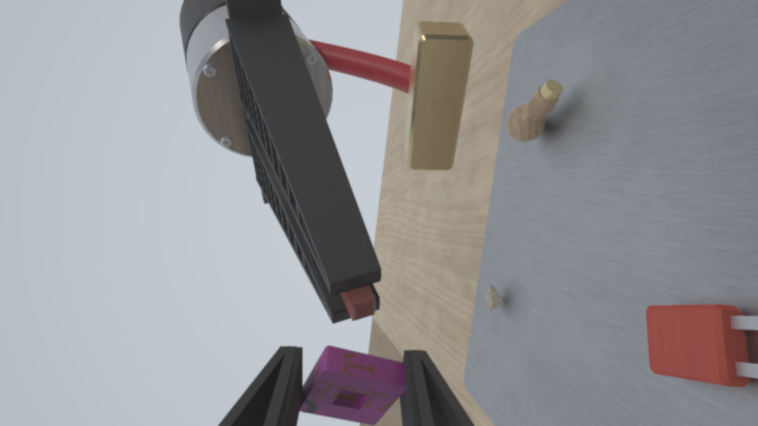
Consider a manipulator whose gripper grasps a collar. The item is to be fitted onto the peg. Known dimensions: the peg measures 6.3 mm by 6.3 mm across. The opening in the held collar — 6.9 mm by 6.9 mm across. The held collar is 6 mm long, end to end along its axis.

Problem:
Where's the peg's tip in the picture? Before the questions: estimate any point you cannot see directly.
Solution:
(364, 311)
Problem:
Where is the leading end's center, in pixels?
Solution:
(352, 374)
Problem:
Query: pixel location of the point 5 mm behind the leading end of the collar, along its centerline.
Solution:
(351, 395)
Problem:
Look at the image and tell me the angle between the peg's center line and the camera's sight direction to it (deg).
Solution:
55
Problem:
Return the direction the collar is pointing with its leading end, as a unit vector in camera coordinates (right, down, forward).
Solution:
[-0.01, -0.63, 0.78]
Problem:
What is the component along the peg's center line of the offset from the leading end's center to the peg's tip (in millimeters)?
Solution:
12.4
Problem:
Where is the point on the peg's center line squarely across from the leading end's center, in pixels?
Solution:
(383, 352)
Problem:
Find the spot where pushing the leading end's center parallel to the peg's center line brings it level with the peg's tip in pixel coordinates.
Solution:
(336, 332)
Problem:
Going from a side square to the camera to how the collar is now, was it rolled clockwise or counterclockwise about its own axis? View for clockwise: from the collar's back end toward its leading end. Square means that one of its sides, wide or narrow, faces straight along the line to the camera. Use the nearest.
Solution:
clockwise
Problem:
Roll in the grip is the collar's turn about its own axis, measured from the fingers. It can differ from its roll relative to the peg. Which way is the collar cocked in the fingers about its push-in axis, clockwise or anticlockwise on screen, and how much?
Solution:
clockwise, 19°
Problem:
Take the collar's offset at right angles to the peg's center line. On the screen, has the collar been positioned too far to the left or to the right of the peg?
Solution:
It has been positioned too far to the left.
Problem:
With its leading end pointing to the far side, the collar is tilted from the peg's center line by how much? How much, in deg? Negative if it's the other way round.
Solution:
6
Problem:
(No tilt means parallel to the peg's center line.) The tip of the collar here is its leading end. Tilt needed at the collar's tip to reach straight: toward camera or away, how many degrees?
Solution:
Toward, 6°
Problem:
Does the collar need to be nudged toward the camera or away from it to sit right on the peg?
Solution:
Toward it
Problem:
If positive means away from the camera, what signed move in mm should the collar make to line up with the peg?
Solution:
-3.2 mm
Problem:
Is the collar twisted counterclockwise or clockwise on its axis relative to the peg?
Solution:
clockwise
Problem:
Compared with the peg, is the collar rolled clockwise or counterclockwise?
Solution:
clockwise
